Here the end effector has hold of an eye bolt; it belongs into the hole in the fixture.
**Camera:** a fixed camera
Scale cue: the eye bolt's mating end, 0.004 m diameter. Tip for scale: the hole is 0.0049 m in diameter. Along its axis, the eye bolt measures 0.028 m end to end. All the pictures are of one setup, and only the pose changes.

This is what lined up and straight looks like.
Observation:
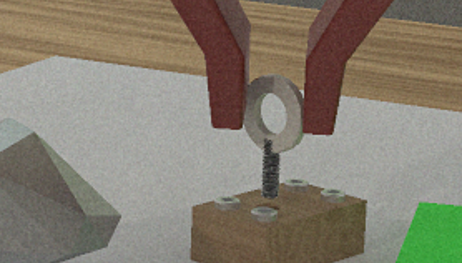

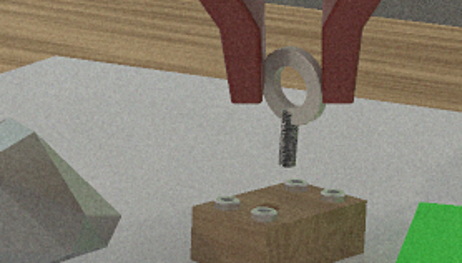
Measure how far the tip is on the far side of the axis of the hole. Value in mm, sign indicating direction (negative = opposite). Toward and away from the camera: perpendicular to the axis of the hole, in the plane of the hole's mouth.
-0.2
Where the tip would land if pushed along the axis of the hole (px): (284, 207)

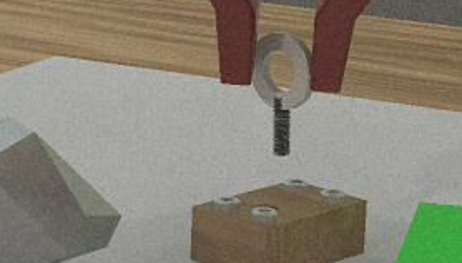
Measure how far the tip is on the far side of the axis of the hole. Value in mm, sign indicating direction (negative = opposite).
+2.9
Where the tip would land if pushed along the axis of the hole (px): (279, 203)

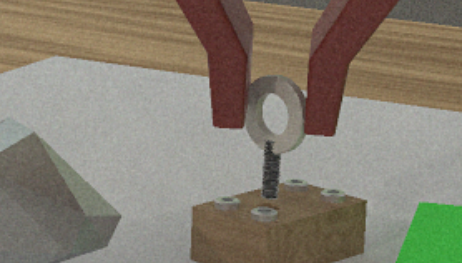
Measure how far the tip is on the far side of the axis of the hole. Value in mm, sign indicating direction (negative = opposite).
-2.4
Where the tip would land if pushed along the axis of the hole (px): (268, 209)

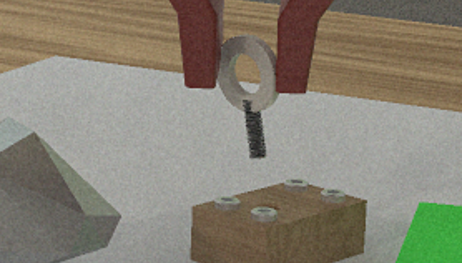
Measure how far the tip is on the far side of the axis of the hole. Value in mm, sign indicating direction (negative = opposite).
+0.2
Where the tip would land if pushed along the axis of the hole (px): (256, 205)

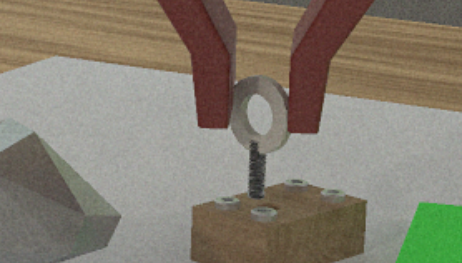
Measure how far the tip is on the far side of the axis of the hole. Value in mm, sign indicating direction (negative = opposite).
-0.4
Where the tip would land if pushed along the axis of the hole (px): (255, 206)

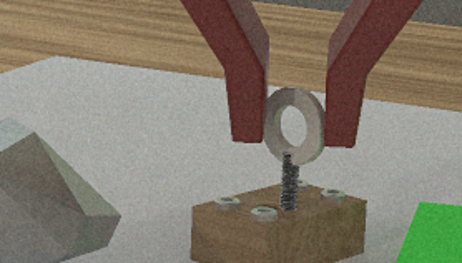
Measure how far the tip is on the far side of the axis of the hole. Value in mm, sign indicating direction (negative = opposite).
-1.6
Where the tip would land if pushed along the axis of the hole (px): (287, 210)

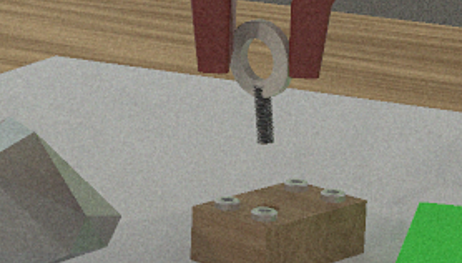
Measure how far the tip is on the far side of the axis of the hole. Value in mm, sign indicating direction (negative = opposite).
+0.5
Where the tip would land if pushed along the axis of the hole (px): (262, 205)
